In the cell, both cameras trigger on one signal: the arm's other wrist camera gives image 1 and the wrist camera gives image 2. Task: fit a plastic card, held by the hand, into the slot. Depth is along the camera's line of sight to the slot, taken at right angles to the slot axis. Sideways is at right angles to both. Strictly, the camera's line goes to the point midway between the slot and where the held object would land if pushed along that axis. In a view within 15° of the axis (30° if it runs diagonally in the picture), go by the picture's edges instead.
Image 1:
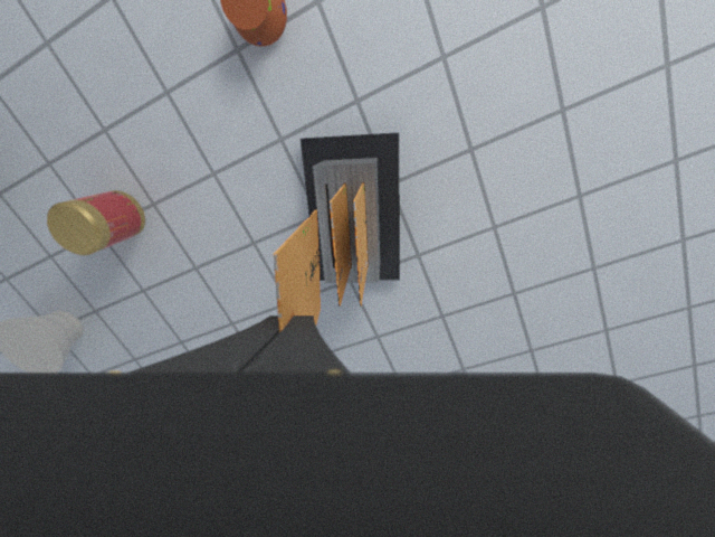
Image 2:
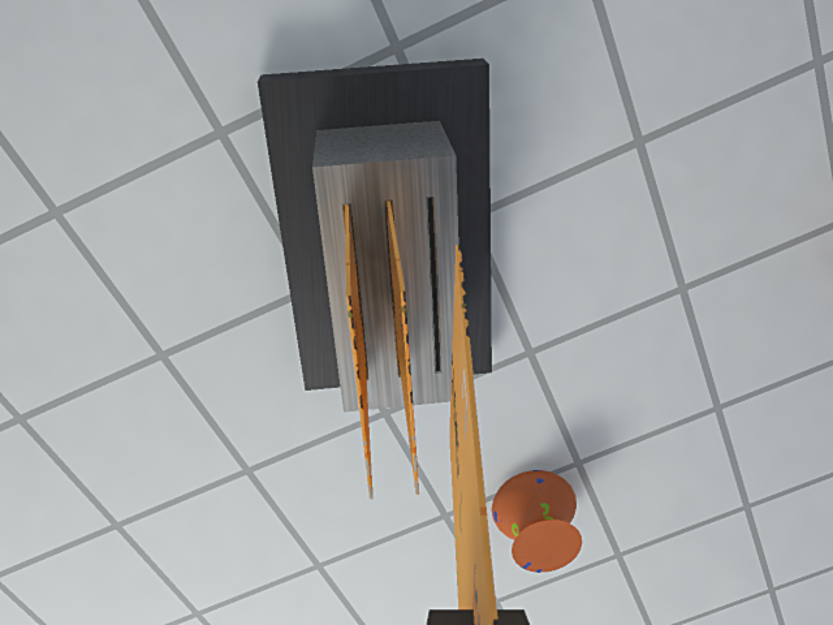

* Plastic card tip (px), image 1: [318, 261]
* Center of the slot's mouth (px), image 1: [330, 228]
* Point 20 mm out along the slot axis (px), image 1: [324, 238]
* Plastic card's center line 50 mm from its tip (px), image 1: [303, 298]
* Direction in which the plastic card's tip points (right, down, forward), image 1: [0.00, -0.30, 0.95]
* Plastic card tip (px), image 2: [454, 348]
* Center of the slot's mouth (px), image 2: [434, 290]
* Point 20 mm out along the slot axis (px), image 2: [443, 325]
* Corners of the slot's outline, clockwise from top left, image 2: [427, 201], [433, 201], [441, 369], [436, 369]
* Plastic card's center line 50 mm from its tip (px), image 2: [466, 524]
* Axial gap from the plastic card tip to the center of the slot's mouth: 41 mm
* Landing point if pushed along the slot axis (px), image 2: [434, 271]
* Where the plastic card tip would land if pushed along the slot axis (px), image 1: [331, 237]
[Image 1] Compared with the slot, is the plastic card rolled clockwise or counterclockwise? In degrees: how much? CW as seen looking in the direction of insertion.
Clockwise, 3 deg
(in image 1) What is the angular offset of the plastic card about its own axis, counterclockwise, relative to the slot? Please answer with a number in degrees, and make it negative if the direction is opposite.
-3
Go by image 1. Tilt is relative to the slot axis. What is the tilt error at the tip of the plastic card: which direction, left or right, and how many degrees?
Left, 2°
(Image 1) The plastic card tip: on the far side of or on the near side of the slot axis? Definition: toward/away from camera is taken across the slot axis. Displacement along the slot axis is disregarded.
Far side
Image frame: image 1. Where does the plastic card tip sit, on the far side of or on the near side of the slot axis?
Far side
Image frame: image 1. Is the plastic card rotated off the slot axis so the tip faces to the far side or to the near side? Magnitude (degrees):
Far side, 7 deg
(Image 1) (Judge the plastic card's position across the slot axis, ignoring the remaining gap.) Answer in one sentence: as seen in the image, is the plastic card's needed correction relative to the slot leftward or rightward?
Its needed correction is leftward.
